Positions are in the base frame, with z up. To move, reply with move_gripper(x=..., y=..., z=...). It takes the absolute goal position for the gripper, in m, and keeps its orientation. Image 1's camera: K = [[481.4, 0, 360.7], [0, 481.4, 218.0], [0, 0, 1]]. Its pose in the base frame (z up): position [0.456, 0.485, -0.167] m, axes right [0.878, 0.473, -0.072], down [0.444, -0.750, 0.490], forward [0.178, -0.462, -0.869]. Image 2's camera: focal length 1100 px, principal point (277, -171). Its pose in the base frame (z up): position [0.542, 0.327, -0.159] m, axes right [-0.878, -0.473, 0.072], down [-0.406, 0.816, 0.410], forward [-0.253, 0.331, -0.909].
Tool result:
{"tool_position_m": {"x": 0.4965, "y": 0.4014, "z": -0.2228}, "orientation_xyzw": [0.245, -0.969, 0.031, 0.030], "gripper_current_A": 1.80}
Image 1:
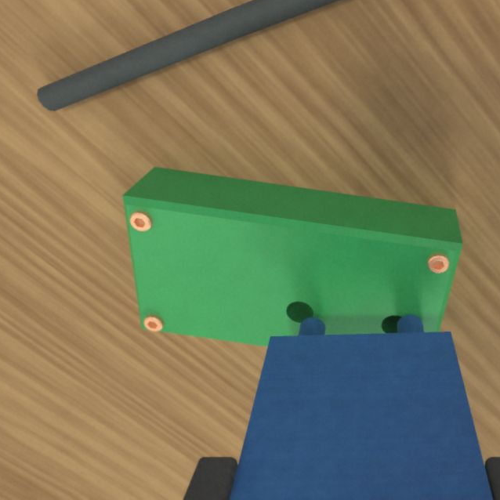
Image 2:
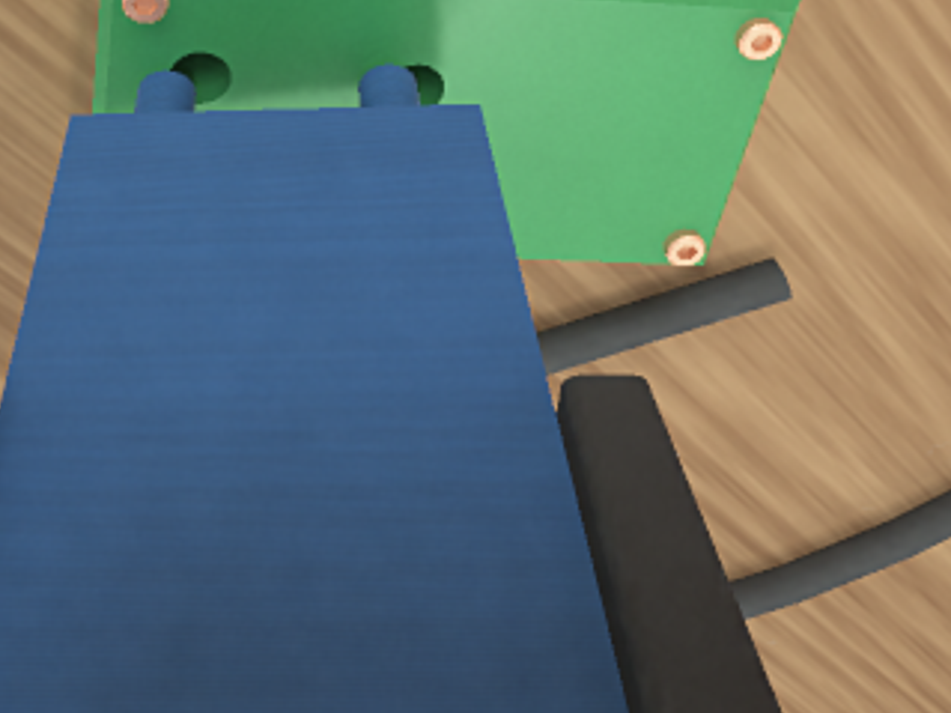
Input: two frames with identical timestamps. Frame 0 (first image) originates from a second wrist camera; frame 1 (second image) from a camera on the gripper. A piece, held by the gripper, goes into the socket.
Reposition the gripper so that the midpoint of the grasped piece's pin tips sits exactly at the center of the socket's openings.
move_gripper(x=0.4926, y=0.4001, z=-0.2242)
